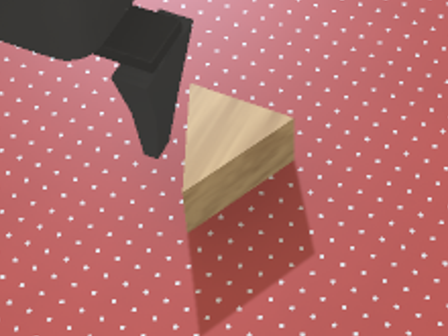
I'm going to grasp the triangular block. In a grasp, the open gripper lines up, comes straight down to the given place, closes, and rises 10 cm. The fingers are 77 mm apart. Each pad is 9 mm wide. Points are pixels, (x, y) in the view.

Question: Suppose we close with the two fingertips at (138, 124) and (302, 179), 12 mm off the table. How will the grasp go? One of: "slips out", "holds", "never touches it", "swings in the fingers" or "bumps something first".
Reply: holds
